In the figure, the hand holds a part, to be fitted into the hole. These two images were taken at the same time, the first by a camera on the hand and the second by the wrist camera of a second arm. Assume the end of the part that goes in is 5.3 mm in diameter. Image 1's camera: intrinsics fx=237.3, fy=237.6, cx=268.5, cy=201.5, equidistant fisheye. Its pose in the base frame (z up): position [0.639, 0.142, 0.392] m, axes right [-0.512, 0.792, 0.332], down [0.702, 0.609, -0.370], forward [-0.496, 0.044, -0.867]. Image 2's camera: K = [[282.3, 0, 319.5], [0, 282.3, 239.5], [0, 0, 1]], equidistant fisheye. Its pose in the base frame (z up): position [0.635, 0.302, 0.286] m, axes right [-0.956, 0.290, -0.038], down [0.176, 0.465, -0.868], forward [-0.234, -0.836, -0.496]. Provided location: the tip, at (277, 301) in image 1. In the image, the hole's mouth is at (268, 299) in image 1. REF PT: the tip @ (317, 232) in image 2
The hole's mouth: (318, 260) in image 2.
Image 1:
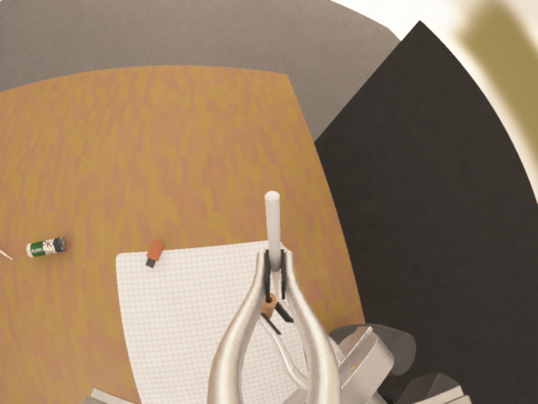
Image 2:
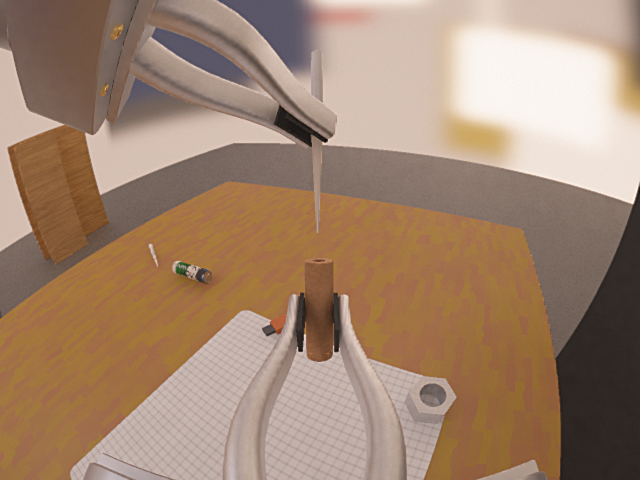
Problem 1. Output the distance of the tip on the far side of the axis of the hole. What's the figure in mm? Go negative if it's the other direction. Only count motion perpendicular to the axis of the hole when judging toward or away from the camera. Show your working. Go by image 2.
Image 2: tip at (317, 232), hole at (318, 260)
Image 1: tip at (277, 301), hole at (268, 299)
Let g be the gap along the axis, d the offset away from image 2's camera, and s the offset to the right in image 2
s ≈ -0.5 mm
In image 2 it looks 12.1 mm out along the axis: 0.98 g + 0.19 d = 12.1
In image 1 it looks 5.9 mm across the axis (right is positive): -0.87 d + 0.5 s = 5.9
Solving: g = 13.7 mm, d = -7.1 mm
Answer: -7.1
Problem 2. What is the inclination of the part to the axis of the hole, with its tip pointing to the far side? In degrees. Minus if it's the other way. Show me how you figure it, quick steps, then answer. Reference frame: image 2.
If it were straight, the part would be seen about 85° from end-on
It's seen about 96° from end-on
Its back end leans 96 - 85 = 11° to the far side, so its tip points to the near side
Answer: -11
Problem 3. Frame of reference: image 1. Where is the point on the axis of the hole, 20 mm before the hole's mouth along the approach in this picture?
(271, 291)
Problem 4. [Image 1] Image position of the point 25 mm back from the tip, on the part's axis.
(276, 284)
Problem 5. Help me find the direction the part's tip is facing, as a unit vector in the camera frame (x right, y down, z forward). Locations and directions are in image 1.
[0.05, 0.76, 0.65]
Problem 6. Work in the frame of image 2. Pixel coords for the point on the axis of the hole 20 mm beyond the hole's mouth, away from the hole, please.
(318, 217)
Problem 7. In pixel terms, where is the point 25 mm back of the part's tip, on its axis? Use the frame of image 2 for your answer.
(317, 177)
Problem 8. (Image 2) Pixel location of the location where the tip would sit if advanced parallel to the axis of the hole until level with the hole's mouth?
(317, 263)
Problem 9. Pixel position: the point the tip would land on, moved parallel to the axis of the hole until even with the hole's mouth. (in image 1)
(274, 306)
